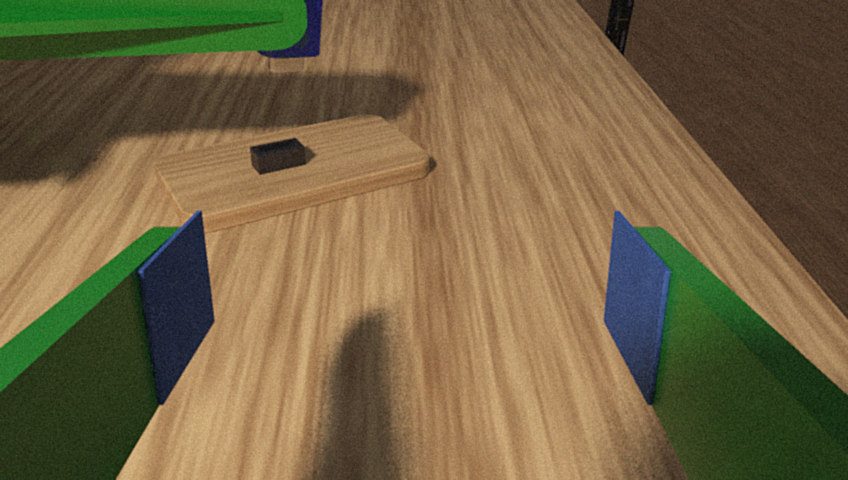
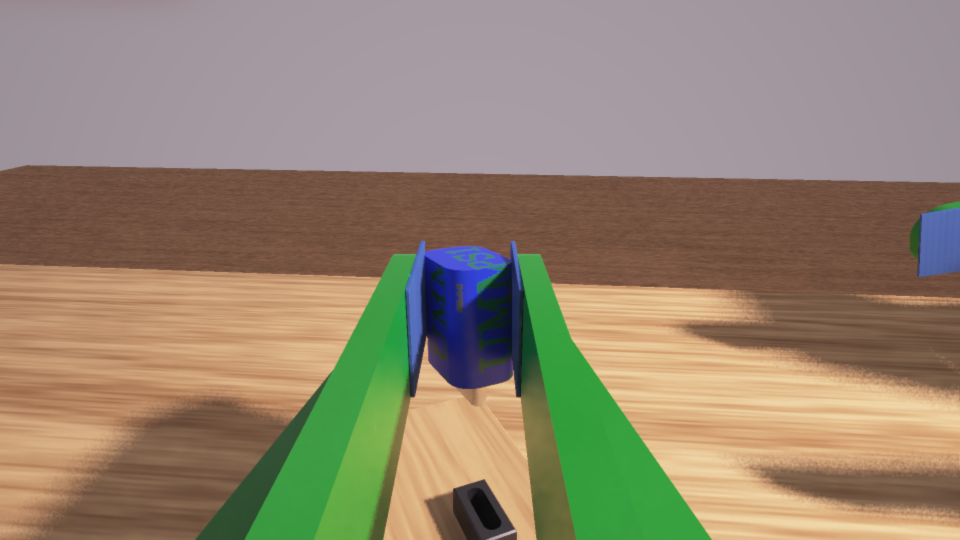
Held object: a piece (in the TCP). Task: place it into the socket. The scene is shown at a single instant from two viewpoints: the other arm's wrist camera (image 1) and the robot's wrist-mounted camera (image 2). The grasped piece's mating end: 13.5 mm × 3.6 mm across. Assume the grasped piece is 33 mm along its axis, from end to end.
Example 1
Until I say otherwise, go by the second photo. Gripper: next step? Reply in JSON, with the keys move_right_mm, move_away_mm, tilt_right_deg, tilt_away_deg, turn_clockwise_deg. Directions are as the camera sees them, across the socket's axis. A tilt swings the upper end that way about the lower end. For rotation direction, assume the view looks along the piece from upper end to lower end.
{"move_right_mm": 3.2, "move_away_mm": -5.4, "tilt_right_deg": 1, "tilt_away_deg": -6, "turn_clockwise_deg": 2}
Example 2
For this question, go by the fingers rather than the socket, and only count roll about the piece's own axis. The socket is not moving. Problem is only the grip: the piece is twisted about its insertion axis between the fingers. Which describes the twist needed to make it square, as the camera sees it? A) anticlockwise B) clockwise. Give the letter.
B
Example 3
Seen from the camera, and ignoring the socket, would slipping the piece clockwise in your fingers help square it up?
Yes
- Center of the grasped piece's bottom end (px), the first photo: (286, 70)
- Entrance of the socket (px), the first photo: (277, 146)
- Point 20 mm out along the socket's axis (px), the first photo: (272, 96)
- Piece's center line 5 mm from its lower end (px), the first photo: (287, 56)
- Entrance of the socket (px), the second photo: (483, 507)
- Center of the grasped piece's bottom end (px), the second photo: (470, 394)
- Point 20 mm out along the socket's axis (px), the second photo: (483, 440)
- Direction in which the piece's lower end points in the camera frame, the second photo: [0.02, 0.97, 0.24]
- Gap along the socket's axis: 28.8 mm
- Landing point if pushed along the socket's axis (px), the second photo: (470, 491)
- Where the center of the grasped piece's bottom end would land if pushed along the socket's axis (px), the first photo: (291, 142)
